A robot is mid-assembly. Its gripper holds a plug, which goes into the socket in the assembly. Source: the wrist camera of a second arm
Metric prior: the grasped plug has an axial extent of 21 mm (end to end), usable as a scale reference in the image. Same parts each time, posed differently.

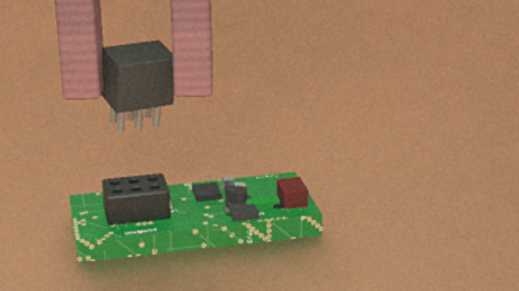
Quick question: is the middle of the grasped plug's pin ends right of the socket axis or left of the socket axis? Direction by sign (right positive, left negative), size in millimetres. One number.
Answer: 0.8
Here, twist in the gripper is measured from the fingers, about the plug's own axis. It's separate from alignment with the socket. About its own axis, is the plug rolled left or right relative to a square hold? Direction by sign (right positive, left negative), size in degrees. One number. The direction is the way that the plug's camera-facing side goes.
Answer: 28
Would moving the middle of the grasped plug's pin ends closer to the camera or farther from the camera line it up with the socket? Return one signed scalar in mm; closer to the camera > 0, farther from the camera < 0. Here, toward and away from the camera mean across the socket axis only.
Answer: 1.7

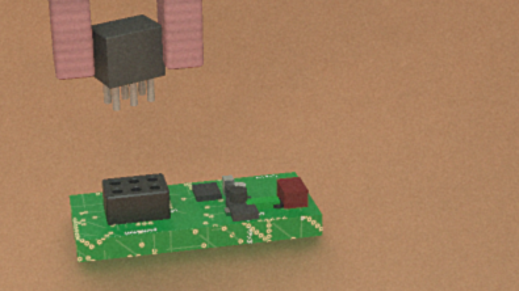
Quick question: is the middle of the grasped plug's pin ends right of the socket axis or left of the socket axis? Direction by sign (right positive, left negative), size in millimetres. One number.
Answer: -0.1
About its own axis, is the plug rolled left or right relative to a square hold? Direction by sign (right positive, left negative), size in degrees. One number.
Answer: 20
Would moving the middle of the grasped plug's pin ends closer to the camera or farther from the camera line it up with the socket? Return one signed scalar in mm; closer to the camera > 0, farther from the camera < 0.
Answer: 1.8

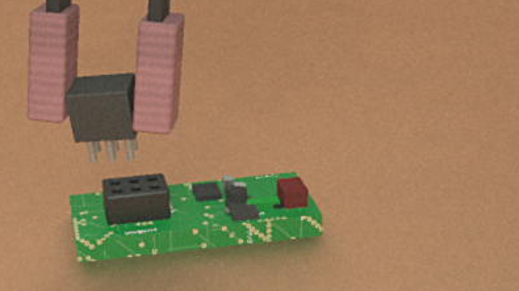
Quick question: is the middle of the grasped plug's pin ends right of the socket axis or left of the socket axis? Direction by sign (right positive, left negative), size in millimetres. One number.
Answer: -5.0
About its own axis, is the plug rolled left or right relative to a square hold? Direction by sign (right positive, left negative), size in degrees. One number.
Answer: 1
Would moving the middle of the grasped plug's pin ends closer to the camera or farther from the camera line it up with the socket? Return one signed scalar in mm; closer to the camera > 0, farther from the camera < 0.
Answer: -0.9

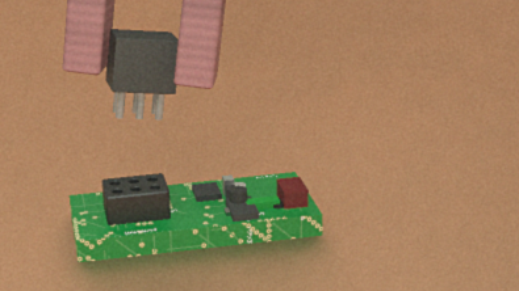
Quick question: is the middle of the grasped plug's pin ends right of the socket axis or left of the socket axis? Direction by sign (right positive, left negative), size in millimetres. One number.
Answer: 1.7
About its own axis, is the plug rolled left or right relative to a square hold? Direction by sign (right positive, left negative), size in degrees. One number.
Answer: 19
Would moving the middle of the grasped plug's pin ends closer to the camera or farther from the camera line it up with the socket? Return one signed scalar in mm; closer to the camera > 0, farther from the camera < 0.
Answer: -5.6

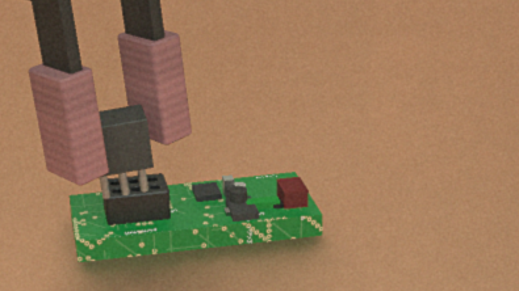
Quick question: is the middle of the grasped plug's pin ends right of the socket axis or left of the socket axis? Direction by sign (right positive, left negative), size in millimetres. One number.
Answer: -2.8
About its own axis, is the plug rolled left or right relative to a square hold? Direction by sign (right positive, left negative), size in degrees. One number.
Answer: -32
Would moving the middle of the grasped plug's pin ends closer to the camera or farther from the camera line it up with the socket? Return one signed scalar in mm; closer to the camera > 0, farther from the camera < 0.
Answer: -4.7

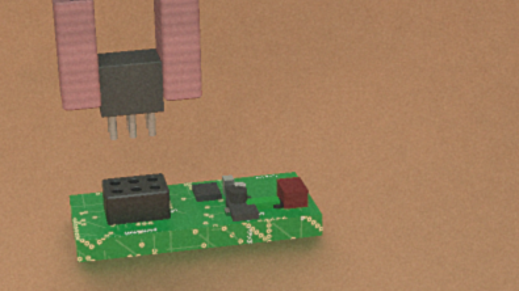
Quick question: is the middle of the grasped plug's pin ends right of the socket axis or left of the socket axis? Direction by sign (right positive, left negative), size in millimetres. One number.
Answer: 0.0
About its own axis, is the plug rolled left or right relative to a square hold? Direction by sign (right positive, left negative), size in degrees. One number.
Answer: 0
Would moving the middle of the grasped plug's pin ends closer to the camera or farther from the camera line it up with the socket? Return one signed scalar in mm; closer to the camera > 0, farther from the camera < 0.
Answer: 0.0

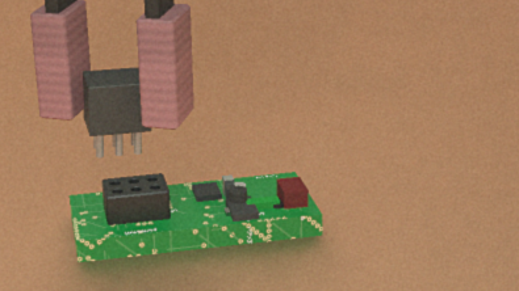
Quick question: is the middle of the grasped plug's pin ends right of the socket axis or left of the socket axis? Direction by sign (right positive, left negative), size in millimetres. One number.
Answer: -4.1
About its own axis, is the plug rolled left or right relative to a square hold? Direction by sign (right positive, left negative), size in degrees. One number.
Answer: 30
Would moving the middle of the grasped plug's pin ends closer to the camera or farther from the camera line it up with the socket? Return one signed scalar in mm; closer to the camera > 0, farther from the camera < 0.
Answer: -0.5

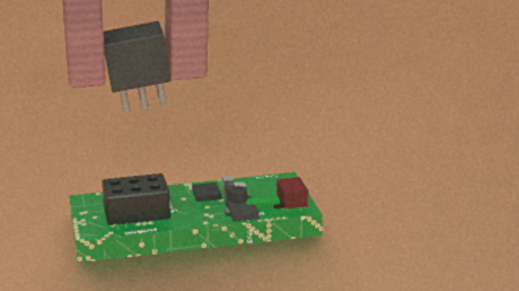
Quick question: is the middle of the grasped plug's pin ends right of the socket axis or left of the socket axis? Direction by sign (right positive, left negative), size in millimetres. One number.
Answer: 3.7
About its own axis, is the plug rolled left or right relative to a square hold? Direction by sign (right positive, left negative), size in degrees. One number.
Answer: 0
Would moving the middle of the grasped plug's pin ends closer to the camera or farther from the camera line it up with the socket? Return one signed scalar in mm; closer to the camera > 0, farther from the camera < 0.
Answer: 12.9
